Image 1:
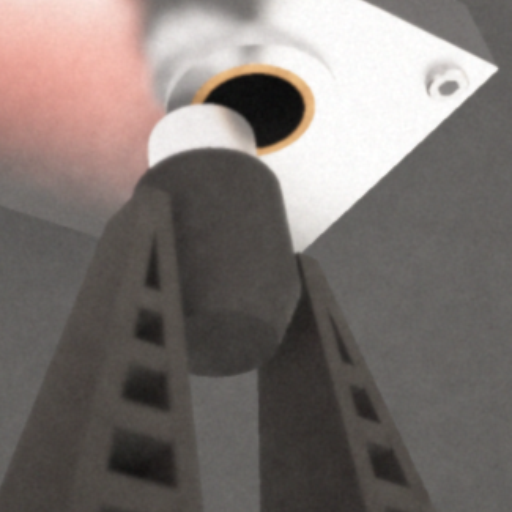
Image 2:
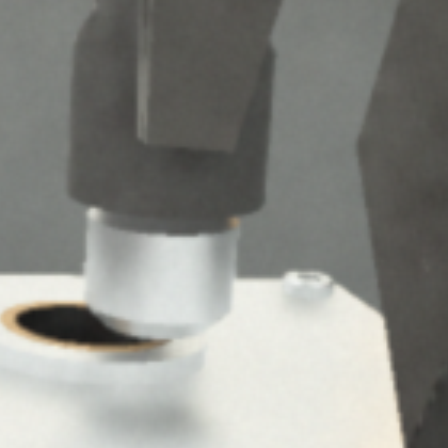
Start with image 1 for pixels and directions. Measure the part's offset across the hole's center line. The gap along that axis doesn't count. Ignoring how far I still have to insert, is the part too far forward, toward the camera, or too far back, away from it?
It's too far back.
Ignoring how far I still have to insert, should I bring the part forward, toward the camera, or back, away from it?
I should bring it forward.
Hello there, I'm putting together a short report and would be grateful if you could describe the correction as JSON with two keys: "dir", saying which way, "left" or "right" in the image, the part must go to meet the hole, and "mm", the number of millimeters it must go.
{"dir": "right", "mm": 8.2}
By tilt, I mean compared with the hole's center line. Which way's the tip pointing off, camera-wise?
Away from the camera.
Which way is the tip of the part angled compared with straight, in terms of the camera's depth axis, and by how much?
Away from the camera, 2°
